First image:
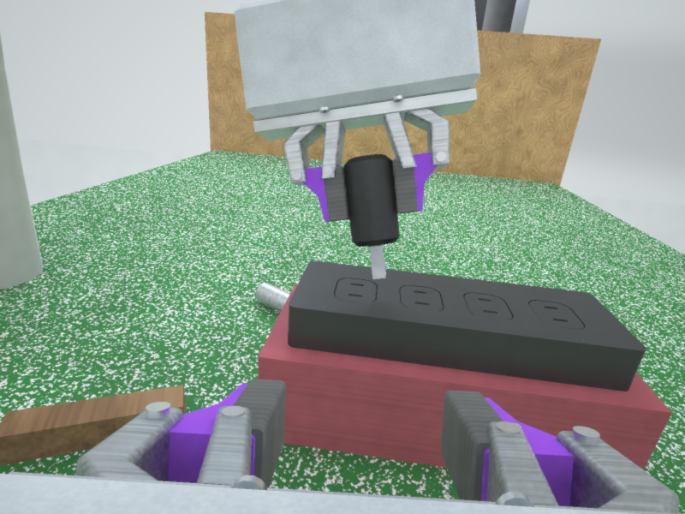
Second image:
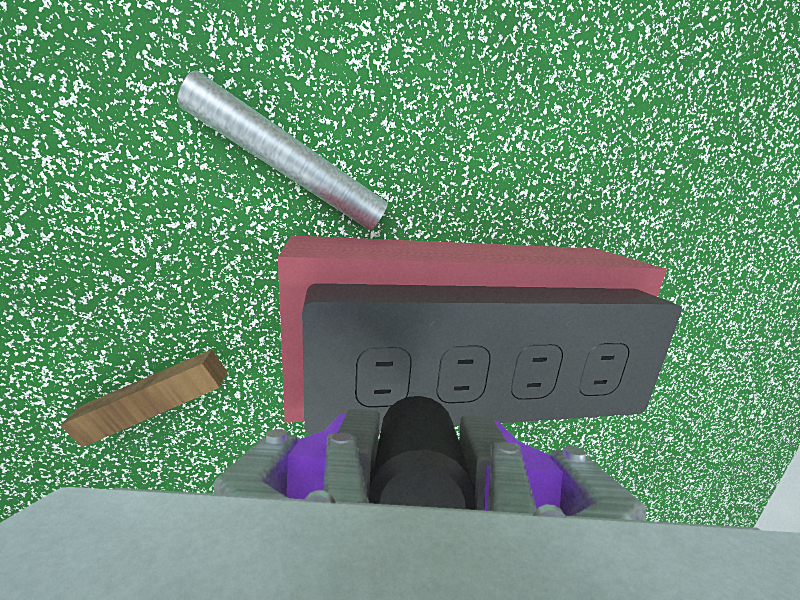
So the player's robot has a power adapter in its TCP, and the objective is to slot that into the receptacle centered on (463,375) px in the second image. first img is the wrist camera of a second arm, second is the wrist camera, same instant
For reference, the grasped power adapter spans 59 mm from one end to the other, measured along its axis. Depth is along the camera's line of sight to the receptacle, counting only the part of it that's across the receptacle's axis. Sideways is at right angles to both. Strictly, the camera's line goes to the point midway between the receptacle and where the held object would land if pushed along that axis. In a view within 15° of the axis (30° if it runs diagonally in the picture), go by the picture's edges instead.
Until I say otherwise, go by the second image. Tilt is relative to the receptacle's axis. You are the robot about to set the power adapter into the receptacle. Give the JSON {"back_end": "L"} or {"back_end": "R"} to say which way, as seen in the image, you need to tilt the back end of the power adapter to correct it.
{"back_end": "R"}
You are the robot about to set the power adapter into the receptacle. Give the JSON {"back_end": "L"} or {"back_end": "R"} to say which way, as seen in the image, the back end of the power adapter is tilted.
{"back_end": "L"}
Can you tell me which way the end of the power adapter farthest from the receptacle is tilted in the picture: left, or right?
Left
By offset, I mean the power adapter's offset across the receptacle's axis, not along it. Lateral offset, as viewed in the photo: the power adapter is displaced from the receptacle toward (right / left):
Left
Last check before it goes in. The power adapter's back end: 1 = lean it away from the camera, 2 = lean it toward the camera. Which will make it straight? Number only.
1
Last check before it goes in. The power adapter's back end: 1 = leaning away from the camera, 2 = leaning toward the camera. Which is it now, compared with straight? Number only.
2
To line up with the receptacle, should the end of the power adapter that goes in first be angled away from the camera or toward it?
toward
